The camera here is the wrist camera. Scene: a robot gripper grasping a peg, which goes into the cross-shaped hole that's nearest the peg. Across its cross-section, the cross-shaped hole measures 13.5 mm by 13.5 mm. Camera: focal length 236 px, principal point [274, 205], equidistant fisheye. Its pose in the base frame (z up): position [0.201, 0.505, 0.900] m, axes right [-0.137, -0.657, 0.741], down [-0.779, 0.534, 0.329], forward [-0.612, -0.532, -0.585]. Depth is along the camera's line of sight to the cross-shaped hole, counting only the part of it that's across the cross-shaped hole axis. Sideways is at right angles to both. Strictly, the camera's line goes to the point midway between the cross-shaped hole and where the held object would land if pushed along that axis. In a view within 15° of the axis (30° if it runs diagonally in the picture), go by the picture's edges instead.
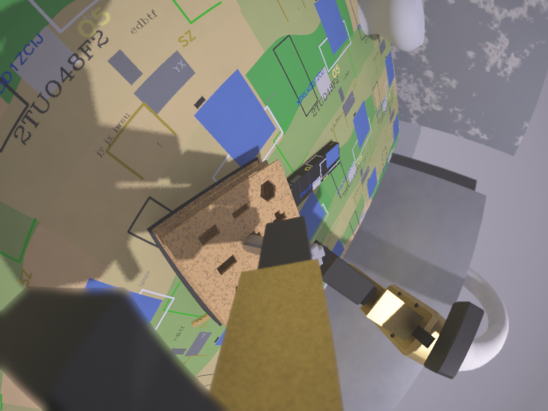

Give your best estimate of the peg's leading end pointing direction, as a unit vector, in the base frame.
[-0.42, -0.01, -0.91]

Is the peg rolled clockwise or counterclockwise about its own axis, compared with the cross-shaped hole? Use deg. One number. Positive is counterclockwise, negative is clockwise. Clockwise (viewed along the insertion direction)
-9

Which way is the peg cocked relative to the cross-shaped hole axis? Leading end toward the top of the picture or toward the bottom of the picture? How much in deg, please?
5° down

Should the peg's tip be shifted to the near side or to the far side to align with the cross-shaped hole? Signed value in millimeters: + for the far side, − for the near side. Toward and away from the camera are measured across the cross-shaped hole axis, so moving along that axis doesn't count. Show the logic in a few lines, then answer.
Leading end at [250, 243], cross-shaped hole at [255, 240]
Gap along the axis ≈ 0.9 mm
Pushed straight in, it lands at [249, 243]
Its miss has a component of 4.5 px to the near side
Scale that way ≈ 1.09 px/mm
Offset = 4.5 / 1.09 = 4.1 mm
Answer: 4.1

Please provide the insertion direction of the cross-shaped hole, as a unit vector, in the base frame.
[-0.28, 0.00, -0.96]

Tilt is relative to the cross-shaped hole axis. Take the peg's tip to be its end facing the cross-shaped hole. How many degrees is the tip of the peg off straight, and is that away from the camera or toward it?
7°, away from the camera

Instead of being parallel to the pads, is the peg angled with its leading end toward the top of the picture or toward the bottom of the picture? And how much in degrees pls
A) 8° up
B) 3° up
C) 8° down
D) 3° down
C

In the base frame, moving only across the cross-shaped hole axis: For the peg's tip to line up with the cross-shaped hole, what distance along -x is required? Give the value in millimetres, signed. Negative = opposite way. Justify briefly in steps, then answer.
Move toward the bottom of the picture ≈ -3.1 mm, along [-0.57, 0.80, 0.17]
Move to the far side ≈ 4.1 mm, along [-0.77, -0.59, 0.22]
x: -3.1 × -0.57 + 4.1 × -0.77 = -1.4 mm
Answer: 1.4

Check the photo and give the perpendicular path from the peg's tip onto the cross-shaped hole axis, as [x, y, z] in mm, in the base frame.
[-1.4, -4.9, 0.4]

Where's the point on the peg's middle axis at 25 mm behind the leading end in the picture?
[272, 248]

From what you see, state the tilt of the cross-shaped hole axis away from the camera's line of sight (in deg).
40

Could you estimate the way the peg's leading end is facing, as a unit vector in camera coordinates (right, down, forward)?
[-0.61, 0.02, 0.79]

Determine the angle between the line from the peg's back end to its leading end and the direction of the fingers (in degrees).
46

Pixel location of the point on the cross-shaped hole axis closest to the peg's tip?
[256, 241]
